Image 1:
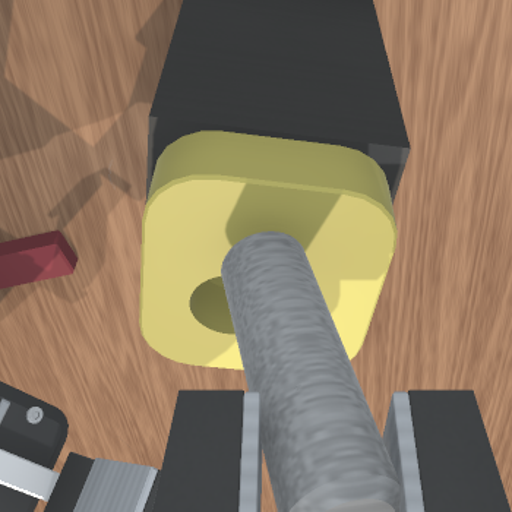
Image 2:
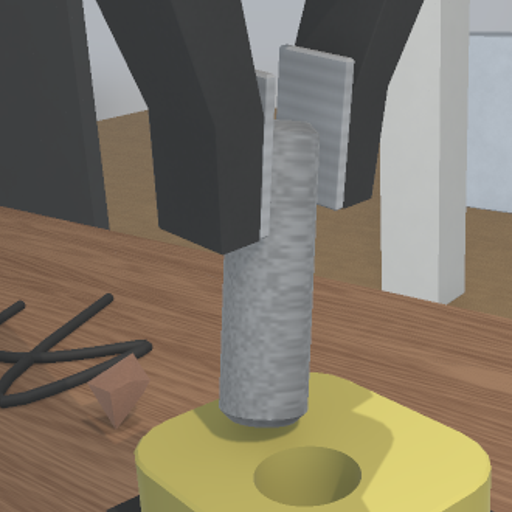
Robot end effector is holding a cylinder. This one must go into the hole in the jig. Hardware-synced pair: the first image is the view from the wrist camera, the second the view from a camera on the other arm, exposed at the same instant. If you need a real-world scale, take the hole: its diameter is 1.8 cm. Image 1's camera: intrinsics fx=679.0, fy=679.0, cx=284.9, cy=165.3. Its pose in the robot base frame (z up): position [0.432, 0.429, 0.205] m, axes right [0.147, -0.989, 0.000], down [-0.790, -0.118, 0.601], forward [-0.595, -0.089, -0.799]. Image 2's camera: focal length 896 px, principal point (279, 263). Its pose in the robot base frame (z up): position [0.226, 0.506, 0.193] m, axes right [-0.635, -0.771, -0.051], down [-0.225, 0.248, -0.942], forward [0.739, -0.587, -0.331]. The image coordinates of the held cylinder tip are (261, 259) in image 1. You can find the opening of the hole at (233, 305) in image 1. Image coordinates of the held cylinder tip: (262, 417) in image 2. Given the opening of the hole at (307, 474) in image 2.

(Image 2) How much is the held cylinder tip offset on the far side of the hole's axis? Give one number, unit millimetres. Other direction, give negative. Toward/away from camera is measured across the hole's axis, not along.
15.4
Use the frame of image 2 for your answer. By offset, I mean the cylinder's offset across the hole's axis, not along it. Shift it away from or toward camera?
Toward
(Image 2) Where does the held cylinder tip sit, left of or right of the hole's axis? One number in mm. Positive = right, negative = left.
-7.1
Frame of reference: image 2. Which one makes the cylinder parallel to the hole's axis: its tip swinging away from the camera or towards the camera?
Away
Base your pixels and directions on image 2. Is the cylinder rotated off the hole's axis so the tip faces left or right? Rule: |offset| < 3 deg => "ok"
Left
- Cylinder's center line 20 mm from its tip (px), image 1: (286, 336)
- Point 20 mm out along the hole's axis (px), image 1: (226, 390)
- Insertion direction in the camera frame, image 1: [0.00, -0.60, 0.80]
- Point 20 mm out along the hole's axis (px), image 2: (302, 365)
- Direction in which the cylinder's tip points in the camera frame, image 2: [-0.04, 0.99, 0.10]
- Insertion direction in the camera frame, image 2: [0.05, 0.94, 0.33]
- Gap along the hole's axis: 2.6 mm
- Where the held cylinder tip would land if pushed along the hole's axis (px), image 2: (263, 430)
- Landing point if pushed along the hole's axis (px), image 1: (262, 250)
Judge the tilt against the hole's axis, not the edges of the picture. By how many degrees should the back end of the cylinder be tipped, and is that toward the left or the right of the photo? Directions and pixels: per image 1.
13°, toward the left.
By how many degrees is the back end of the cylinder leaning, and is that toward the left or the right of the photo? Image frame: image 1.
13°, toward the right.
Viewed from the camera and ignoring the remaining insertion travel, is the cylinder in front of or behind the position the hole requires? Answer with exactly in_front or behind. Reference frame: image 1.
in_front
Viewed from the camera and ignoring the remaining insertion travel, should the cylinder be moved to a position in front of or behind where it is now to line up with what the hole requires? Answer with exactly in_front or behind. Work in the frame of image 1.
behind
